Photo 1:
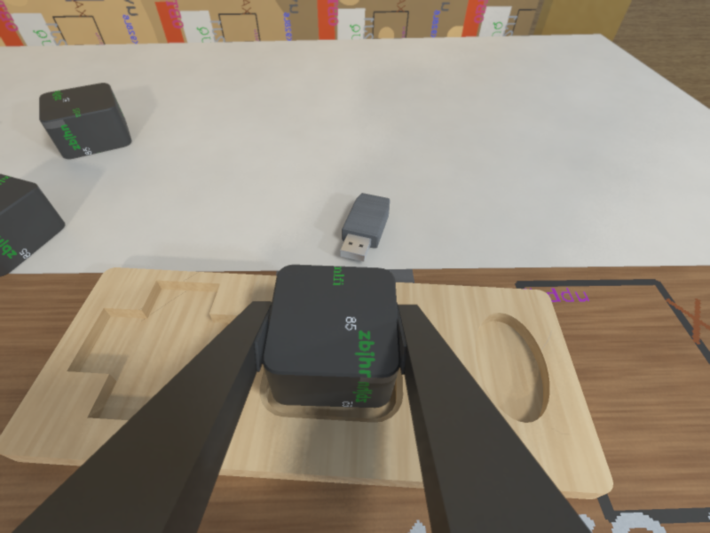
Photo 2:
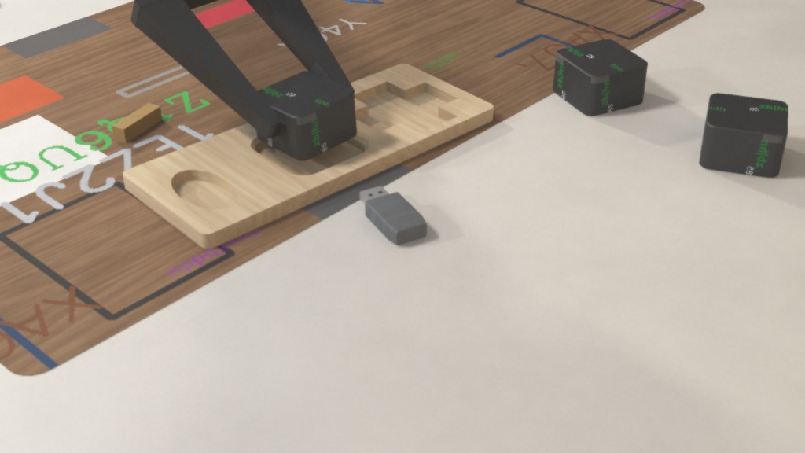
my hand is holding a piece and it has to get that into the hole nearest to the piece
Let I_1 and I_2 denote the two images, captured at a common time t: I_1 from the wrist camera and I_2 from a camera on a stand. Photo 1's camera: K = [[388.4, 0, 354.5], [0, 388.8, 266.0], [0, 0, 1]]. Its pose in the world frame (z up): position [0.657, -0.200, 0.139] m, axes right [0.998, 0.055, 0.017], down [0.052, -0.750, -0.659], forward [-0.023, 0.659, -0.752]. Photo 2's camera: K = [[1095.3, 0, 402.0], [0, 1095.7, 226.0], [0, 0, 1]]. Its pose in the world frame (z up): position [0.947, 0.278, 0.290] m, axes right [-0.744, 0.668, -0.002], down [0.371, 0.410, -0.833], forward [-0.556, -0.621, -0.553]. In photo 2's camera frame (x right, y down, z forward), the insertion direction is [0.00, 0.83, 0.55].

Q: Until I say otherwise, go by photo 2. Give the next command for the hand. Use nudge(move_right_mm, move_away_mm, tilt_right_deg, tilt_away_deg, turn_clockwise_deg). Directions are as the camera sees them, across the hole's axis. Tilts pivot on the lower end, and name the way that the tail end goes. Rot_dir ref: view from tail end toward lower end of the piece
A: nudge(1.2, -1.9, 2, 0, 2)
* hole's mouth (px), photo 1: (335, 352)
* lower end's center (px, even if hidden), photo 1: (333, 351)
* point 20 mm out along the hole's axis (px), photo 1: (333, 322)
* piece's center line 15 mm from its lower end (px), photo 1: (334, 330)
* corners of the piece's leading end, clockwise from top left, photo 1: (286, 305), (385, 308), (389, 407), (272, 403)
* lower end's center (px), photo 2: (307, 136)
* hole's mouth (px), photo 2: (309, 144)
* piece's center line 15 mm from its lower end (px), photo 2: (304, 110)
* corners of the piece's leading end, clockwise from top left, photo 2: (254, 137), (311, 111), (359, 134), (302, 162)
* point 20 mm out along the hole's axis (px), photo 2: (308, 110)
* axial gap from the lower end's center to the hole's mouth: 4.2 mm
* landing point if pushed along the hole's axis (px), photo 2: (307, 143)
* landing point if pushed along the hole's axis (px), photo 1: (334, 357)
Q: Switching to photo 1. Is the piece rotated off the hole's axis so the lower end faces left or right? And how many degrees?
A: 1 deg left
